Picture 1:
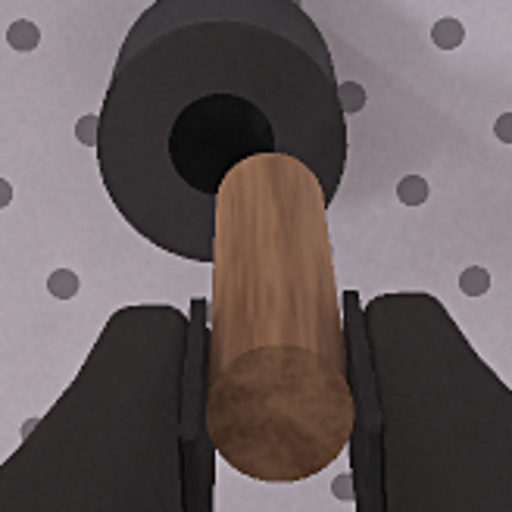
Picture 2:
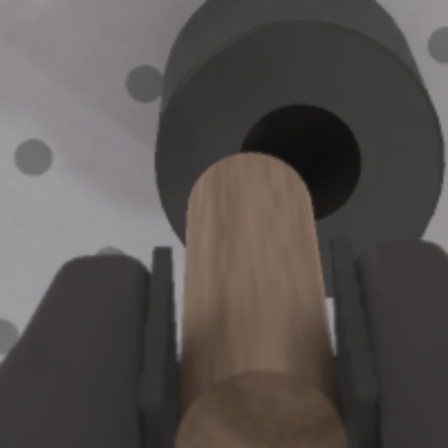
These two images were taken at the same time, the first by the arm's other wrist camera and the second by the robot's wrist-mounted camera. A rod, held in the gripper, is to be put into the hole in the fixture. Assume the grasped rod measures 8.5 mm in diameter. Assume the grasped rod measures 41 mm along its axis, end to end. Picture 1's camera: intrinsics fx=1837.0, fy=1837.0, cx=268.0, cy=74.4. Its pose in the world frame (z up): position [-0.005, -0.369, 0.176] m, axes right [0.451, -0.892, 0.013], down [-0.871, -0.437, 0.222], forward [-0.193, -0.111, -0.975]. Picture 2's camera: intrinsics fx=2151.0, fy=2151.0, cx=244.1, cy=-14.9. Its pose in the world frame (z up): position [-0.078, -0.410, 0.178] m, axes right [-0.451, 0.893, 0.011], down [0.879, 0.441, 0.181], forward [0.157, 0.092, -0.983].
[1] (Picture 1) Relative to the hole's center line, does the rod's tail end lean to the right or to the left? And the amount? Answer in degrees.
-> 0°
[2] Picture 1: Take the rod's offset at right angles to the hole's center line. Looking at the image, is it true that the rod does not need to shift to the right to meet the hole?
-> Yes
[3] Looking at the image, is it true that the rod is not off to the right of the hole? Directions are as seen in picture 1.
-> No
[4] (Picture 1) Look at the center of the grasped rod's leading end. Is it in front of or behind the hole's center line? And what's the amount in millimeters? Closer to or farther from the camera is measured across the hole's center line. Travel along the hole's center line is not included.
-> 0.7 mm behind
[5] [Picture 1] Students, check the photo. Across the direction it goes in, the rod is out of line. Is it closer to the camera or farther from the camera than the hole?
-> Farther
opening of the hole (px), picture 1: [221, 145]
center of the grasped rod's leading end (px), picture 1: [270, 204]
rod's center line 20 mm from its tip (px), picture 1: [274, 289]
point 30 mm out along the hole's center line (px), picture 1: [216, 254]
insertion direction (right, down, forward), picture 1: [-0.01, -0.22, 0.97]
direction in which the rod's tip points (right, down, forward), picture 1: [-0.01, -0.22, 0.97]
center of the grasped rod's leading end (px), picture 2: [249, 213]
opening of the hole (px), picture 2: [300, 163]
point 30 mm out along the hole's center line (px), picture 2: [318, 292]
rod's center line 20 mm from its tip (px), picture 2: [254, 310]
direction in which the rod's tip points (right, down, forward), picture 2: [-0.01, -0.18, 0.98]
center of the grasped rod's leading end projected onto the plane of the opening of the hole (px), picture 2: [247, 154]
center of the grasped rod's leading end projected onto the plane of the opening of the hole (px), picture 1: [267, 153]
